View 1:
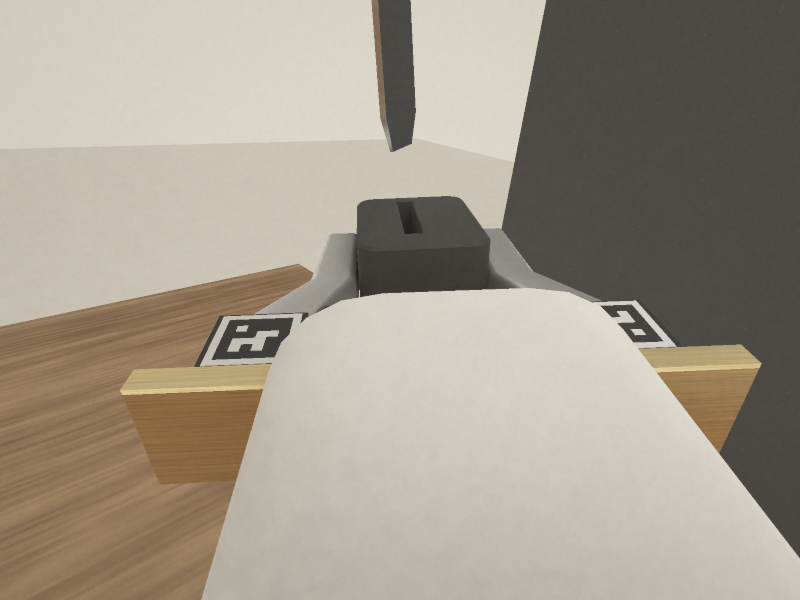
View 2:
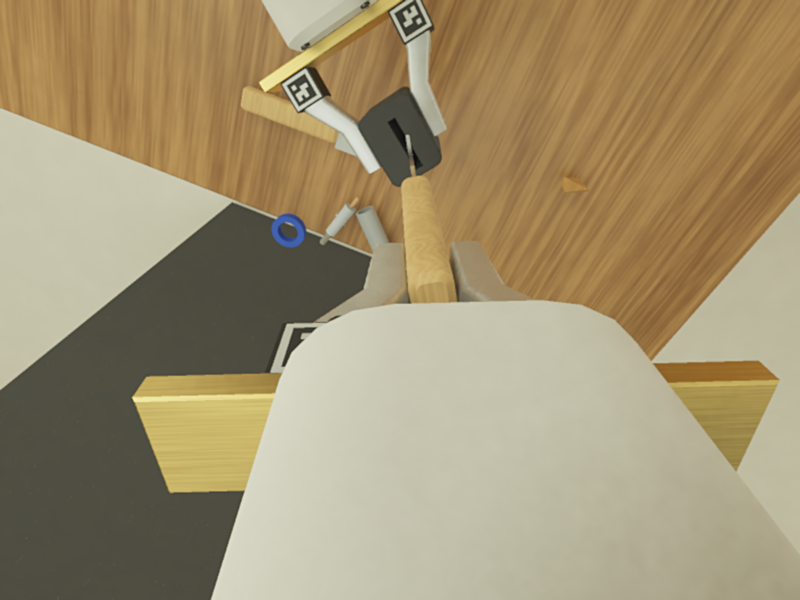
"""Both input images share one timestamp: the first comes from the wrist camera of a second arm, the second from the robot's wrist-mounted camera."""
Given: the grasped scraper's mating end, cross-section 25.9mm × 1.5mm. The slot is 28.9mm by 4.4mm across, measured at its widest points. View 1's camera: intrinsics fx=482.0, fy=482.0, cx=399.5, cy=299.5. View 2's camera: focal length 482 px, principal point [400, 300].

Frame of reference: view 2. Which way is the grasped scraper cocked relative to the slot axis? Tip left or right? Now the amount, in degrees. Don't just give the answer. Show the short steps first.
Tip at [411, 157]
50 mm back along its center line: [416, 187]
If it were straight, that would be at [408, 182]
The difference has a component of 7.7 px right
At about 2.42 px/mm, that's 7.7 / 2.42 = 3.2 mm
Its tail end leans asin(3.2 / 50) = 4° that way, so its tip points left
Answer: 4° left

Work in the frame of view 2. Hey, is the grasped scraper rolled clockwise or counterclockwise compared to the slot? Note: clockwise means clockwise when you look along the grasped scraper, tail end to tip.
clockwise

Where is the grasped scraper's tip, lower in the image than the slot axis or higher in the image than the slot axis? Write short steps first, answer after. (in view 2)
Tip at [411, 157], slot at [405, 144]
Gap along the axis ≈ 16.7 mm
Pushed straight in, it lands at [412, 151]
Its miss has a component of 7.0 px down in the image
Scale that way ≈ 1.93 px/mm
Offset = 7.0 / 1.93 = 3.6 mm
Answer: lower

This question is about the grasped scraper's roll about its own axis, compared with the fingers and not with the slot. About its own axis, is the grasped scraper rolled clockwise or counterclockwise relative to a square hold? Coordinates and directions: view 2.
counterclockwise

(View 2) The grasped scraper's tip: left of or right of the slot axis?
right

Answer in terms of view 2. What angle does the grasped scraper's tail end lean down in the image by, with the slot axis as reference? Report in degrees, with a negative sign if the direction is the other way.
2

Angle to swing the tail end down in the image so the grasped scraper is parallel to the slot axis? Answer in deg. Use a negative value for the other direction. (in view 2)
-2
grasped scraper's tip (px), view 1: [401, 147]
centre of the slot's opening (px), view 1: [408, 215]
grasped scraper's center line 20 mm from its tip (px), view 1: [396, 62]
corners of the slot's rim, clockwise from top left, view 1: [396, 201], [411, 200], [423, 232], [404, 233]
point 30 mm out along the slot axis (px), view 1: [406, 93]
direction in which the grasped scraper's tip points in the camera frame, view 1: [0.06, 0.91, 0.40]
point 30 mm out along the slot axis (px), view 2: [403, 155]
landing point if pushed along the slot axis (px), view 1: [402, 210]

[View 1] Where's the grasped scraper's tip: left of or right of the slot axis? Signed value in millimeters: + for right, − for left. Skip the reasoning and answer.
-1.5

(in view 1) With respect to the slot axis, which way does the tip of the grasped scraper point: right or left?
right

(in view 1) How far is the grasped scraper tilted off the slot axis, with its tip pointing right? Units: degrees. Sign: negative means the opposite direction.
2
